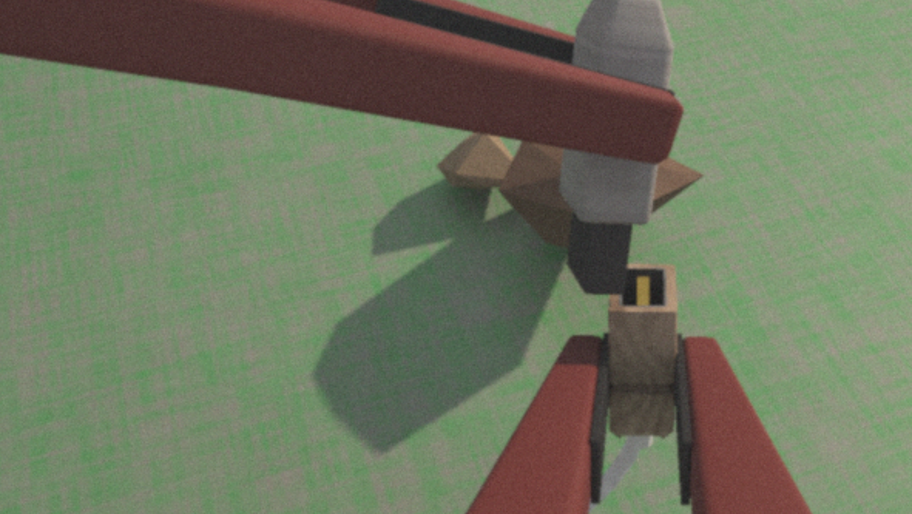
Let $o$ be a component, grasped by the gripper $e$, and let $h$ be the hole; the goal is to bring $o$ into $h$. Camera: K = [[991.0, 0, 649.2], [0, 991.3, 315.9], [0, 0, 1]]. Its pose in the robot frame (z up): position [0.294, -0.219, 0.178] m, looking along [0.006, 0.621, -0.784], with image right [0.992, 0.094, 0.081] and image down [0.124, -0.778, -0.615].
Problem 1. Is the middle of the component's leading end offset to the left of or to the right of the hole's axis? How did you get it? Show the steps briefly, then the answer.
Tip at [594, 279], hole at [643, 286]
Gap along the axis ≈ 1.4 mm
Pushed straight in, it lands at [594, 288]
Its miss has a component of 49.1 px left
Scale that way ≈ 6.27 px/mm
Offset = 49.1 / 6.27 = 7.8 mm
=> Left
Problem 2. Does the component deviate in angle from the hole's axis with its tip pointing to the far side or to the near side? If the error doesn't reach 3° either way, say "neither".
Near side
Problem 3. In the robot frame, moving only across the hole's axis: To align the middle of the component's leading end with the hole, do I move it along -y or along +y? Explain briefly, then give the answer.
Move right ≈ 7.8 mm, along [0.99, 0.11, 0.06]
Move to the far side ≈ 0.6 mm, along [-0.08, 0.90, -0.42]
y: 7.8 × 0.11 + 0.6 × 0.9 = 1.4 mm
=> +y
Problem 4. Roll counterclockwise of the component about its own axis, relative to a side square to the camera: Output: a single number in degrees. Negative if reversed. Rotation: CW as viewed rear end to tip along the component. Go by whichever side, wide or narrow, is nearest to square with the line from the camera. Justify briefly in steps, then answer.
Across its tip, its midline runs from [574, 279] to [613, 280]
Square to the camera, that would run from [574, 277] to [613, 282]
So it's rolled about 16° counterclockwise
=> 16
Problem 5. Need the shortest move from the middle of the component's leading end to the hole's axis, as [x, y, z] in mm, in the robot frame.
[7.7, 1.4, 0.2]
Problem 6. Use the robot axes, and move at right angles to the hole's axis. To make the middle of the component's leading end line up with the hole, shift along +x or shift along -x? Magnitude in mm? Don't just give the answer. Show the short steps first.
Move right ≈ 7.8 mm, along [0.99, 0.11, 0.06]
Move to the far side ≈ 0.6 mm, along [-0.08, 0.90, -0.42]
x: 7.8 × 0.99 + 0.6 × -0.08 = 7.7 mm
=> +x, 7.7 mm
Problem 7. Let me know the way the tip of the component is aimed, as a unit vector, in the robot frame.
[-0.02, -0.51, -0.86]
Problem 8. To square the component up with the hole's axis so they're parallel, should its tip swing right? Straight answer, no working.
Yes
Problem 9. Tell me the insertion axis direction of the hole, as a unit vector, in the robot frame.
[0.10, -0.41, -0.91]
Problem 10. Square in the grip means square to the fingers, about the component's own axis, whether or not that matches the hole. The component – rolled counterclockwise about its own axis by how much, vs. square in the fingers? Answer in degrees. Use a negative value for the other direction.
-2
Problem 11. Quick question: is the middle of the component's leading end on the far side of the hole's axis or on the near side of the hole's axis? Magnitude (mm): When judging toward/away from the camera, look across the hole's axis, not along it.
Near side, 0.6 mm
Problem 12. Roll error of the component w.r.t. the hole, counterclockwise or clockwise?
Counterclockwise
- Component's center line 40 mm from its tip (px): [625, 19]
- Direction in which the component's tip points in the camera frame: [-0.13, 0.92, 0.36]
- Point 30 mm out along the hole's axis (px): [645, 101]
